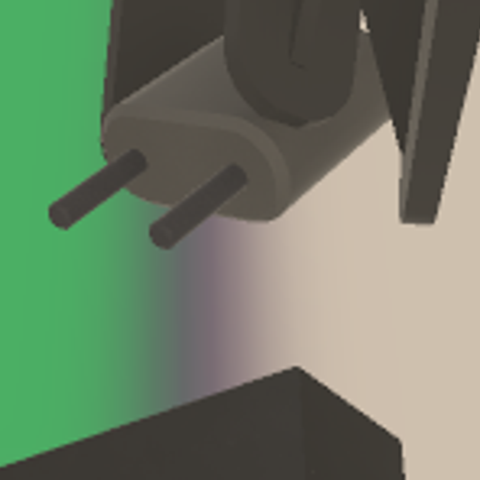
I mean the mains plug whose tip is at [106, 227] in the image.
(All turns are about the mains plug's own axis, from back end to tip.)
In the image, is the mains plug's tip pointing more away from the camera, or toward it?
toward
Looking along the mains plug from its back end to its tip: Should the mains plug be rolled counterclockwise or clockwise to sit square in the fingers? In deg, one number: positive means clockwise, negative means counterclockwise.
31
